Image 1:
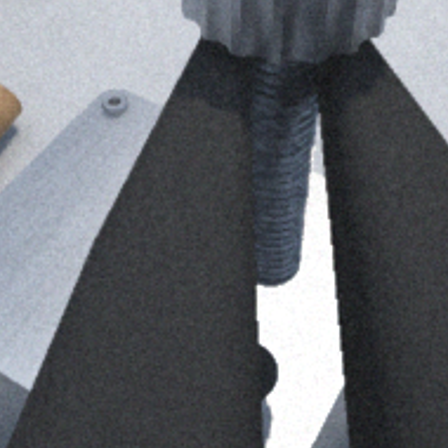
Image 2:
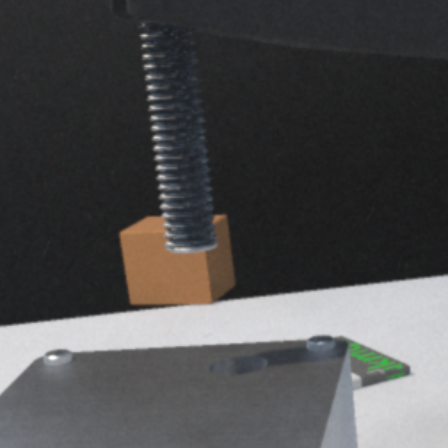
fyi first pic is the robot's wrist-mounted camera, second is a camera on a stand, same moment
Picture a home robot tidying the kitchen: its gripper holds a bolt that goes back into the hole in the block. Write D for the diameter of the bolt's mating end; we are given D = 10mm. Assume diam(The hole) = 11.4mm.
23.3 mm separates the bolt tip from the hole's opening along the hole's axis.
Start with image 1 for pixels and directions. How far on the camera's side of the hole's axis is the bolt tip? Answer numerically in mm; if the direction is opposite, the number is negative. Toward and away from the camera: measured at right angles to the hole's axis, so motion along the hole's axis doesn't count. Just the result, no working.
-5

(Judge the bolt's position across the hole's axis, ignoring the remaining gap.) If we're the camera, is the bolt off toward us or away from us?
away from us

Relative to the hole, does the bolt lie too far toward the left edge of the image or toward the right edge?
It lies too far toward the right edge.

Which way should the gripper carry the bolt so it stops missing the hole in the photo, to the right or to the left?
It should carry it to the left.

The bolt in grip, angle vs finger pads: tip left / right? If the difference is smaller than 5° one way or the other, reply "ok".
ok

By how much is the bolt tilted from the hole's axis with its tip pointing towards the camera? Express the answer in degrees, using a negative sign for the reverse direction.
-1

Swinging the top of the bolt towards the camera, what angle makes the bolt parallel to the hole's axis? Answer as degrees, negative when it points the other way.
-1
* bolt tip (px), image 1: (268, 261)
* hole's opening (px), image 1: (244, 371)
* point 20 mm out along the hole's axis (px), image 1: (246, 302)
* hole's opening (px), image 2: (238, 365)
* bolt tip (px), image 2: (191, 247)
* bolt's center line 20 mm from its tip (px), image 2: (179, 137)
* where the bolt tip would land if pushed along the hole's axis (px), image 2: (207, 366)
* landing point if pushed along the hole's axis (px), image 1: (264, 343)
